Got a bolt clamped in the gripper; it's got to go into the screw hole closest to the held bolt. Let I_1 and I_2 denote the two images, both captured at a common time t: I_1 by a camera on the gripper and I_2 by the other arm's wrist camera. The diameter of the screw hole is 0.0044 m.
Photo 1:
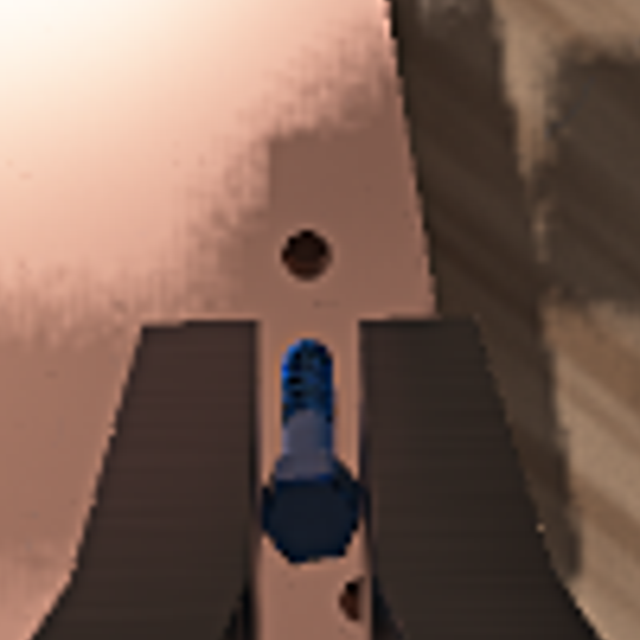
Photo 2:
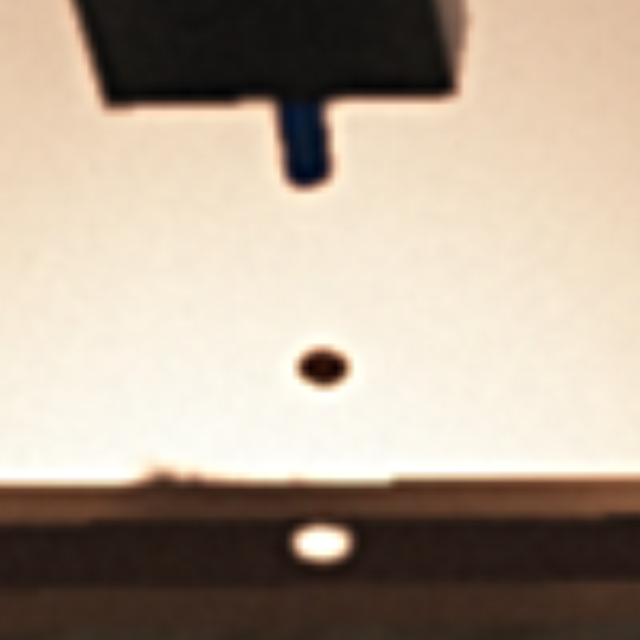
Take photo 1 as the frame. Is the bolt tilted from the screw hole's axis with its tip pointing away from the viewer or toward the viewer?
Toward
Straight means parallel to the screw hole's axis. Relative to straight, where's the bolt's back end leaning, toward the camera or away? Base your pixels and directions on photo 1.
It's leaning away from the camera.
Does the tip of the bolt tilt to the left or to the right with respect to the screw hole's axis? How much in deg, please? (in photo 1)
0 degrees
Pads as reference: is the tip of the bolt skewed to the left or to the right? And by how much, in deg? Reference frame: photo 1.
0 degrees
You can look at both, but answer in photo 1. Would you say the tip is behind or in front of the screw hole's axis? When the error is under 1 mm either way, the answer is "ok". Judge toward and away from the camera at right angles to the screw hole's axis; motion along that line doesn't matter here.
Behind
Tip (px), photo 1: (307, 361)
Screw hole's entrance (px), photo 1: (307, 255)
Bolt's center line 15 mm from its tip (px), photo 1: (310, 467)
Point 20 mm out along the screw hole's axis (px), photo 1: (308, 342)
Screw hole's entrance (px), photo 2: (323, 367)
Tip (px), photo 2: (308, 173)
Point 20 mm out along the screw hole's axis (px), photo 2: (329, 178)
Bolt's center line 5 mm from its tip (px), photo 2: (302, 122)
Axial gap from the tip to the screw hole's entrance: 20.2 mm
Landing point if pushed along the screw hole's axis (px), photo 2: (303, 365)
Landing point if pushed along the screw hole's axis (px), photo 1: (306, 272)
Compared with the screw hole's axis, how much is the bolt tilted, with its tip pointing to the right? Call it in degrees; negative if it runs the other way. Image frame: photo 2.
6
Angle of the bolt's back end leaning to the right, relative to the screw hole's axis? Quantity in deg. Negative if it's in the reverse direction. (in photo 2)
-6
